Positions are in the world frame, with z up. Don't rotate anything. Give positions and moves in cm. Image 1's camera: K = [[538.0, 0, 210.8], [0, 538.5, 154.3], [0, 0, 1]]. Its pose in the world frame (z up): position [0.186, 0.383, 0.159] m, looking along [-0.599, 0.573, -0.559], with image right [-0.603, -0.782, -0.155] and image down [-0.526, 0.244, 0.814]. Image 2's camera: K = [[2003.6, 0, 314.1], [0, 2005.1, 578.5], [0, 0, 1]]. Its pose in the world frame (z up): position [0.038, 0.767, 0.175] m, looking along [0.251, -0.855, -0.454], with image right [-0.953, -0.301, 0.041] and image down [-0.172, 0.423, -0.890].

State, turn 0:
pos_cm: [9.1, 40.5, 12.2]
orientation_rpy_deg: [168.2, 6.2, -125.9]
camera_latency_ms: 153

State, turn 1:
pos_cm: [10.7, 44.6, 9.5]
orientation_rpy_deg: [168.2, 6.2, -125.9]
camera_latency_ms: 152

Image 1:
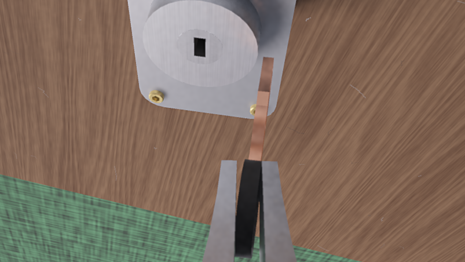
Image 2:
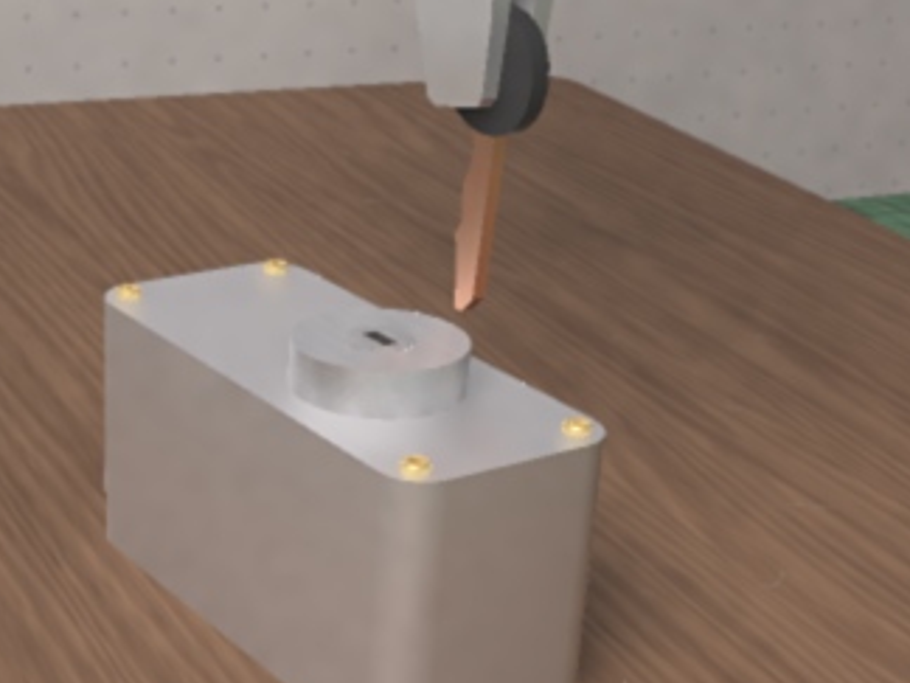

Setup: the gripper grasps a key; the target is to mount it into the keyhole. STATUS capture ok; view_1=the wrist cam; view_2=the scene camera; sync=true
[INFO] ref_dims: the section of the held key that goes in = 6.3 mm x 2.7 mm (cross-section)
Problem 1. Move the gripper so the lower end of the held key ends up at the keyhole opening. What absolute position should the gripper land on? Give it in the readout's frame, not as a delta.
[11.8, 46.1, 9.3]

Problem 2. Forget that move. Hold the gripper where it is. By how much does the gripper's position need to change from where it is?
[0.0, 0.0, 0.0]
